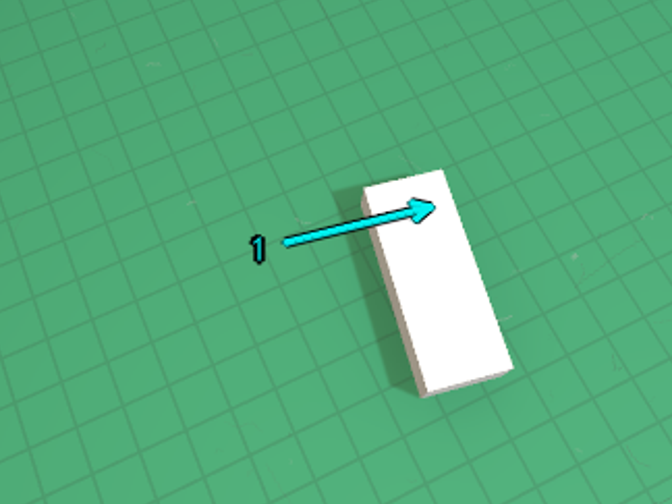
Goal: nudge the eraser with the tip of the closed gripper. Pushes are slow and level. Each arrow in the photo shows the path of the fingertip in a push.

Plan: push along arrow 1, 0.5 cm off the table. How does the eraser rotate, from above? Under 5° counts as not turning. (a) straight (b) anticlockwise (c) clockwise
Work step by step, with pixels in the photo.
The push goes from (286, 242) to (430, 207).
In the photo, it goes mostly right.
The center of mass is at (431, 280).
The push's line passes above the center of mass.
Pushing right, above the center of mass, turns it clockwise.
Answer: c
